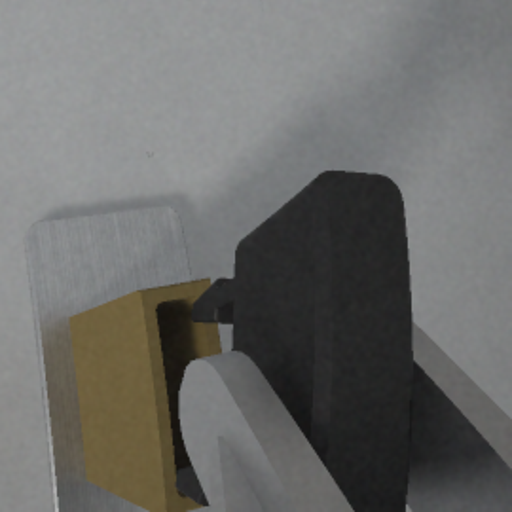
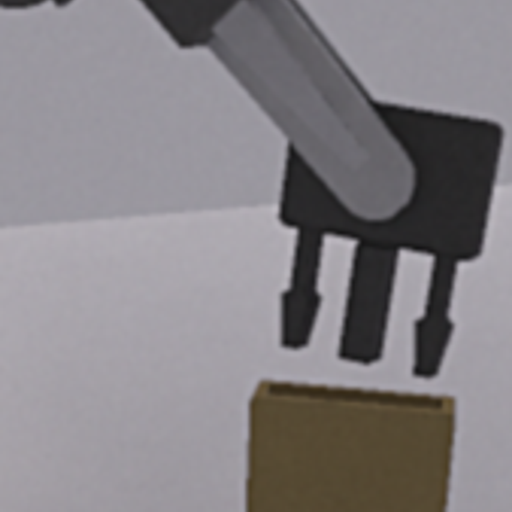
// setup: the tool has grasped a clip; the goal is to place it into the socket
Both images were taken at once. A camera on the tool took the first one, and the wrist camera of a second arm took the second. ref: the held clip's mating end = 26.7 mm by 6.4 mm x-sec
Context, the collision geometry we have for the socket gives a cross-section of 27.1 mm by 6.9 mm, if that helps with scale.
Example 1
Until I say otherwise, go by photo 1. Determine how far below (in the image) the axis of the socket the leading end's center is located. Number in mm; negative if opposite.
-0.2

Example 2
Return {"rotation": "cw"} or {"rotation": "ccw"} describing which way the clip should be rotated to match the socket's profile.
{"rotation": "ccw"}

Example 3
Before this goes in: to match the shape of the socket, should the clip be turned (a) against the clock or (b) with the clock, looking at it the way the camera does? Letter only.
a

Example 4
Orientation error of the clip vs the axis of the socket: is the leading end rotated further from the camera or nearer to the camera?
Further

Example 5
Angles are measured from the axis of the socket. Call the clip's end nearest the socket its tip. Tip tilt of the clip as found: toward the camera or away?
As found, the tip is tilted 6° away from the camera.

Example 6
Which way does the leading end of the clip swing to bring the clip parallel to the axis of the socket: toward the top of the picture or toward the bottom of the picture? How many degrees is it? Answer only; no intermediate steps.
Up, 4°

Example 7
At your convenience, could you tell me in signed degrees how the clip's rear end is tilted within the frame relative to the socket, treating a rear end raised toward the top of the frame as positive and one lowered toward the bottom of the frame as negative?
+4°

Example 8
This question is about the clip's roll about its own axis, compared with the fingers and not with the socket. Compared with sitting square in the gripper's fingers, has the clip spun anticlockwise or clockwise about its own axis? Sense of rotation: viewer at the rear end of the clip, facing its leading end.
Clockwise
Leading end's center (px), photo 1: (209, 395)
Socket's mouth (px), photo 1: (191, 397)
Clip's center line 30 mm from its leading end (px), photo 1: (327, 369)
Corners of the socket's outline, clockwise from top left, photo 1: (154, 303), (200, 294), (224, 486), (178, 499)
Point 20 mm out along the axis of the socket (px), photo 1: (267, 396)
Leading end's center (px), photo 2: (359, 360)
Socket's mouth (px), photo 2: (355, 396)
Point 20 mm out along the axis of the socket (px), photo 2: (364, 265)
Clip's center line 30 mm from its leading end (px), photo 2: (392, 157)
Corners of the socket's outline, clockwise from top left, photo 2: (271, 382), (442, 397), (442, 410), (265, 394)
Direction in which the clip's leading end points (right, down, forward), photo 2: [-0.17, 0.94, 0.29]
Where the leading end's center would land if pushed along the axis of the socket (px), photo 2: (356, 396)
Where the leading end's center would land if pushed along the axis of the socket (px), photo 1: (191, 395)
